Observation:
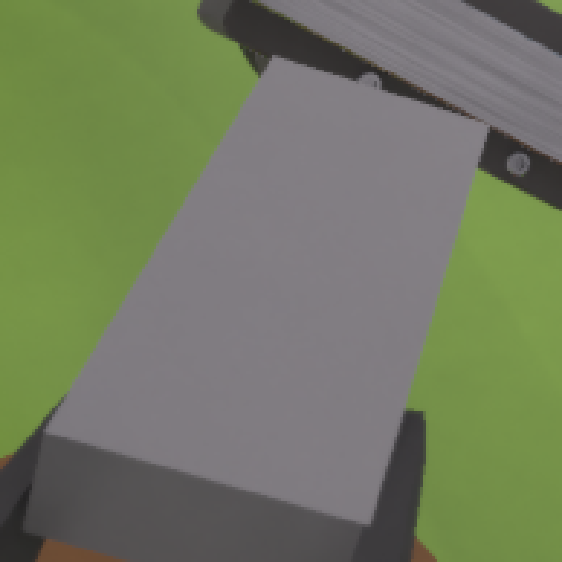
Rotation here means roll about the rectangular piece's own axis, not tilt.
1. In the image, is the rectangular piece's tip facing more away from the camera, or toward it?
Away

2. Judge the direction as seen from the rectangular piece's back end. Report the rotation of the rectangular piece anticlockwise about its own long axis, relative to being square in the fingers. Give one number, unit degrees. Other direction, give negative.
-16
